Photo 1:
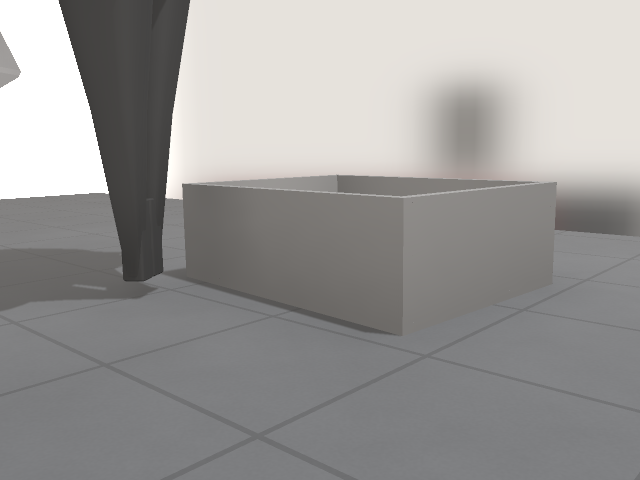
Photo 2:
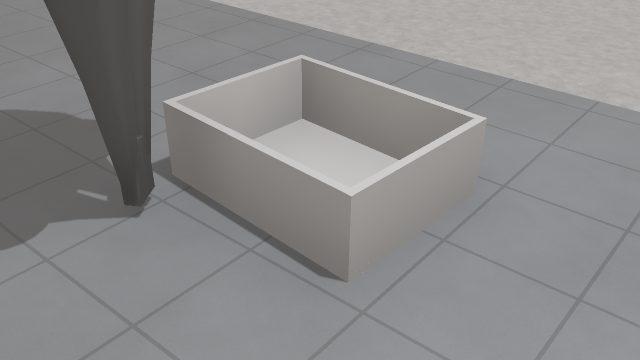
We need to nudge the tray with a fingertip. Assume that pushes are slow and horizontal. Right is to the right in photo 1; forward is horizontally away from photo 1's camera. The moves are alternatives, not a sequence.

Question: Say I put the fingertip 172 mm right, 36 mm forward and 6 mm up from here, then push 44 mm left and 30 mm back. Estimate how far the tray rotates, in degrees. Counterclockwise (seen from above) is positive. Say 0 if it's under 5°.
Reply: -18

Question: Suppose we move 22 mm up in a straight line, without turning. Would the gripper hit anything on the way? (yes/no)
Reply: no

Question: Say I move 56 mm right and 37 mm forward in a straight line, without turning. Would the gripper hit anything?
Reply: Yes

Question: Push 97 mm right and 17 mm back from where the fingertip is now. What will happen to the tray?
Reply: It slides, and turns counterclockwise by about 20° (seen from above).

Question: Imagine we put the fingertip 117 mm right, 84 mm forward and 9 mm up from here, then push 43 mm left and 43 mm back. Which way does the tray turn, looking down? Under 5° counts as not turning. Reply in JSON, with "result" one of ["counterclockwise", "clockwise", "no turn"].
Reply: {"result": "counterclockwise"}

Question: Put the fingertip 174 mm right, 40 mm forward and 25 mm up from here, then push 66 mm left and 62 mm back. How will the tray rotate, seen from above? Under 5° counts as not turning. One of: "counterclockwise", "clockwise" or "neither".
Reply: clockwise

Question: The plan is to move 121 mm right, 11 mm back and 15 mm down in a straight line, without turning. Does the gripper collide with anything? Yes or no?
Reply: Yes

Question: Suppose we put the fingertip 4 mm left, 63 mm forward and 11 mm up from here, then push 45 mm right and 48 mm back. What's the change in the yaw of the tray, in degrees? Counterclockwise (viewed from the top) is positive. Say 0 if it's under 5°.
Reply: 20

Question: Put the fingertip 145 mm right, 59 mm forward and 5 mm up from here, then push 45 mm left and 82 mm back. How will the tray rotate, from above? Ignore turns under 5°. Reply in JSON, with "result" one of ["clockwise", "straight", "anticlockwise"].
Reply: {"result": "clockwise"}

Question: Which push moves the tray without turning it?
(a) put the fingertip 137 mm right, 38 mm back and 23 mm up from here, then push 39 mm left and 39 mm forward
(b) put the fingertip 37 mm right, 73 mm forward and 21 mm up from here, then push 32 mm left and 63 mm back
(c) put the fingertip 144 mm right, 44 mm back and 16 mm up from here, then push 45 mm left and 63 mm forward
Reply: (a)

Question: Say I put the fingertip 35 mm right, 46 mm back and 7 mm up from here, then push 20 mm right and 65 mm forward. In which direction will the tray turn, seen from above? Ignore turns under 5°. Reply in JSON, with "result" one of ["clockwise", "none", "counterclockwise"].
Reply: {"result": "clockwise"}
